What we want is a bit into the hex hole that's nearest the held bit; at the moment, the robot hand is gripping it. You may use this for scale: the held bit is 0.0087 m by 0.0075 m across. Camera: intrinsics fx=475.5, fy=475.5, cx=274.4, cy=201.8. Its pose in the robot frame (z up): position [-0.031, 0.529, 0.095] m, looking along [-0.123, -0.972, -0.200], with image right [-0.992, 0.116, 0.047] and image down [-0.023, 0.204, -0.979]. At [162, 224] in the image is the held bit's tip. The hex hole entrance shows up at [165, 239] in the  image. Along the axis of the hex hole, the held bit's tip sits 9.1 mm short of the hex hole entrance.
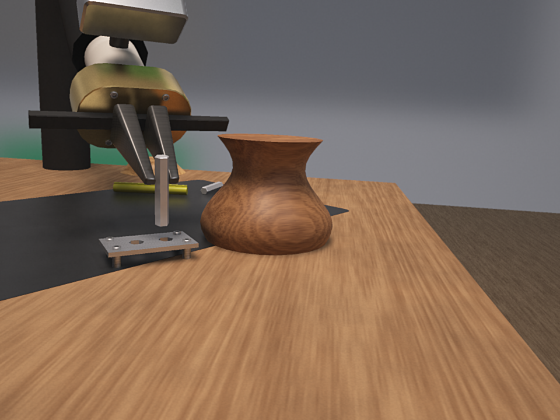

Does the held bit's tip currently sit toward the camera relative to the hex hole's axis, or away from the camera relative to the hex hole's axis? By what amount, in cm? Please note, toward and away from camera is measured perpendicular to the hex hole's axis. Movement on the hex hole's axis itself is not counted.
away, 0.13 cm
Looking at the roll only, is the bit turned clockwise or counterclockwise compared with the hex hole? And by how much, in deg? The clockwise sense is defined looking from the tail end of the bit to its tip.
Unclear from this view: probably between 23° clockwise and 10° counterclockwise. A closer look or another angle would help.
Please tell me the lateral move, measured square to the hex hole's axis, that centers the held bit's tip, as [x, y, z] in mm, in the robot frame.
[-2.4, 1.0, 0.0]
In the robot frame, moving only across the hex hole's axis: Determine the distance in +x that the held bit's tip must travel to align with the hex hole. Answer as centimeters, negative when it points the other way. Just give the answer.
-0.24
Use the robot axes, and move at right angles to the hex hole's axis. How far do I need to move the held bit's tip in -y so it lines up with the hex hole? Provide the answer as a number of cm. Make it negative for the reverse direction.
-0.10
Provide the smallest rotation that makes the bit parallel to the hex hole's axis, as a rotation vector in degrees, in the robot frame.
[7, 1, 0]
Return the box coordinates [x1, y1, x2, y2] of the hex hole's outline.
[158, 237, 173, 241]
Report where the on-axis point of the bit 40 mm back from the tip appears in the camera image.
[161, 161]
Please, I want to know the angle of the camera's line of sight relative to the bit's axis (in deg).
68°
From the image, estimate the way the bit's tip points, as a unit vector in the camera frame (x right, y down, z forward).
[-0.07, 0.94, 0.32]
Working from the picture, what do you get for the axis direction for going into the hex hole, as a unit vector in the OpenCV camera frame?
[-0.05, 0.98, 0.20]
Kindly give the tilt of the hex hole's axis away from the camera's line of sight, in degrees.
74°
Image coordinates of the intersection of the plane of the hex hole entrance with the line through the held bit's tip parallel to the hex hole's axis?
[162, 238]
